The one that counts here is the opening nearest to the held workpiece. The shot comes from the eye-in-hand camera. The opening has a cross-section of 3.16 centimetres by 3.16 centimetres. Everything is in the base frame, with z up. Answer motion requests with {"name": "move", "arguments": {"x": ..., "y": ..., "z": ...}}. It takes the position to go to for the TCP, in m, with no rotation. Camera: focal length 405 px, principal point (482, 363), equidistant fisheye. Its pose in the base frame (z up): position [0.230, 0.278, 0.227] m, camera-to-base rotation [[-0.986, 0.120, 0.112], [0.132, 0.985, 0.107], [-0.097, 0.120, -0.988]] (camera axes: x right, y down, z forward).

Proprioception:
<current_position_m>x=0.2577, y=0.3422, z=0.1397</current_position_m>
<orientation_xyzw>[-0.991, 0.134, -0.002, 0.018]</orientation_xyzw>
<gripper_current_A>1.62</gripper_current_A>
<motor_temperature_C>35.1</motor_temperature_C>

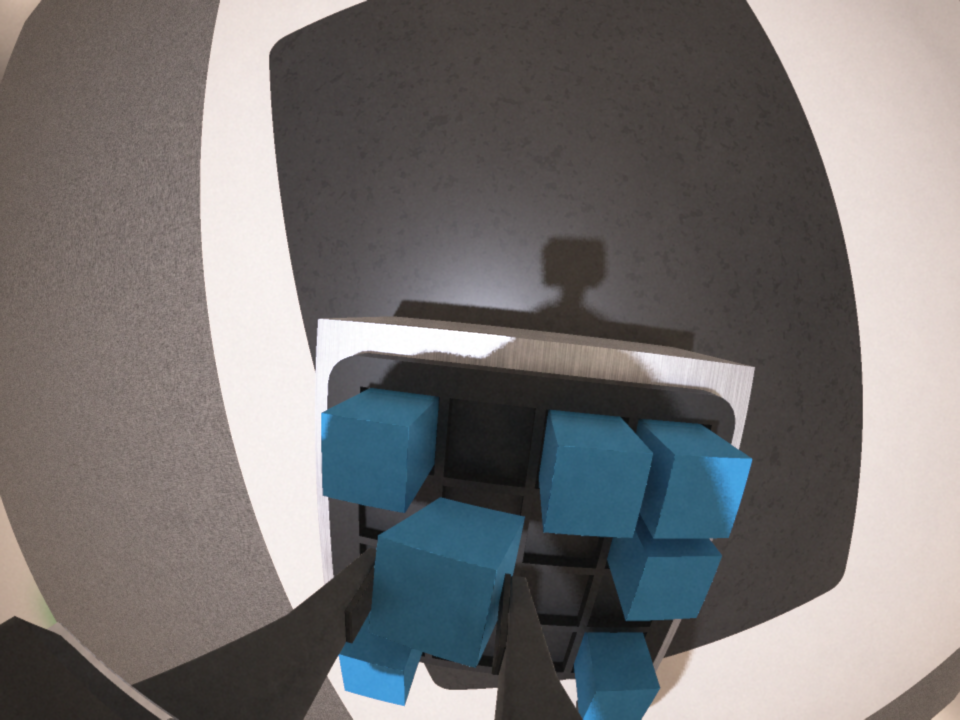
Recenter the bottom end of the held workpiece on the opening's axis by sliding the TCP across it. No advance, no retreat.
{"name": "move", "arguments": {"x": 0.2605, "y": 0.3507, "z": 0.1397}}
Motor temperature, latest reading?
35.1 C
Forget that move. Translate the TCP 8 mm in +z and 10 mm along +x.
{"name": "move", "arguments": {"x": 0.2677, "y": 0.3422, "z": 0.1477}}
